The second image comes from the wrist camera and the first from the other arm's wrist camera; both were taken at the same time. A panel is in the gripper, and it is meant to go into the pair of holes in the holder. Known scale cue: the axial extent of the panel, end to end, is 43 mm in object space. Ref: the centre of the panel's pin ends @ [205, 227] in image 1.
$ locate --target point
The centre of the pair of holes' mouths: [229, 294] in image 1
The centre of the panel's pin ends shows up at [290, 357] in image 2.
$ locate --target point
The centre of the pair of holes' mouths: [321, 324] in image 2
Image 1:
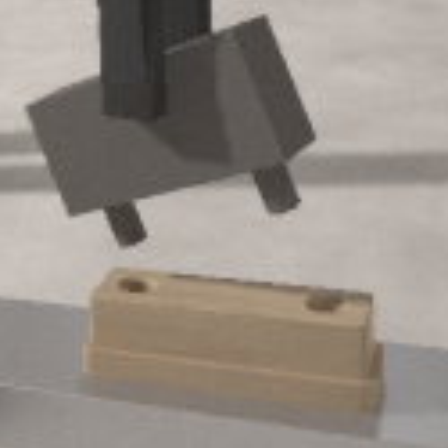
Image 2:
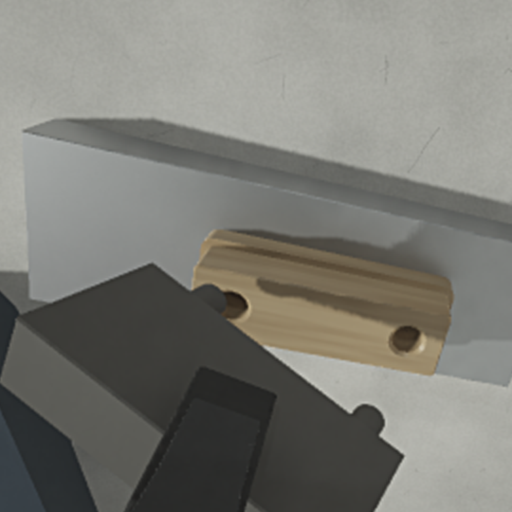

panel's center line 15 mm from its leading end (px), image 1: [181, 169]
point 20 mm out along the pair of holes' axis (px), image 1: [226, 214]
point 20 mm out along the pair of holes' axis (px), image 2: [312, 368]
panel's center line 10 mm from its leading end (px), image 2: [267, 377]
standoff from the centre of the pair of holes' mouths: 16.6 mm
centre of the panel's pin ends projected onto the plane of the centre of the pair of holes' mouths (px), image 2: [300, 322]
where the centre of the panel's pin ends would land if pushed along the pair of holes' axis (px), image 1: [207, 292]
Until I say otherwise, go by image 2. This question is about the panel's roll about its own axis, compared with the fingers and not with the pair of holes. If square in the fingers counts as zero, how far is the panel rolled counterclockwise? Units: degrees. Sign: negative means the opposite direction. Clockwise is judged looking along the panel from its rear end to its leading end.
-4
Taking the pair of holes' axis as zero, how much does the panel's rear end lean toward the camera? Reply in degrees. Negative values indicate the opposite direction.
0
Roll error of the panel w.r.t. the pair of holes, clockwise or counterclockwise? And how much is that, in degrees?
17° clockwise
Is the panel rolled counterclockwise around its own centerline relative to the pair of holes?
no
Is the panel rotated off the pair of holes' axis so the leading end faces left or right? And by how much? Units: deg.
22° right
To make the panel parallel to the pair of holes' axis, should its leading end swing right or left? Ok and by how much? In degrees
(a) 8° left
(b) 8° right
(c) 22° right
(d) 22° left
d
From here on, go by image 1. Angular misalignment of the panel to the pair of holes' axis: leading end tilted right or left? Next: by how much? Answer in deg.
21° right
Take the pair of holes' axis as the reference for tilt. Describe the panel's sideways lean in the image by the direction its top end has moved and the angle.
Left, 21°
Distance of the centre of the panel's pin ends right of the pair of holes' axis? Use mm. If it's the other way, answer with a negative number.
-5.3
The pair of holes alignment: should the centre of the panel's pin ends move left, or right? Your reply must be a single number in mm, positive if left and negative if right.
-5.3
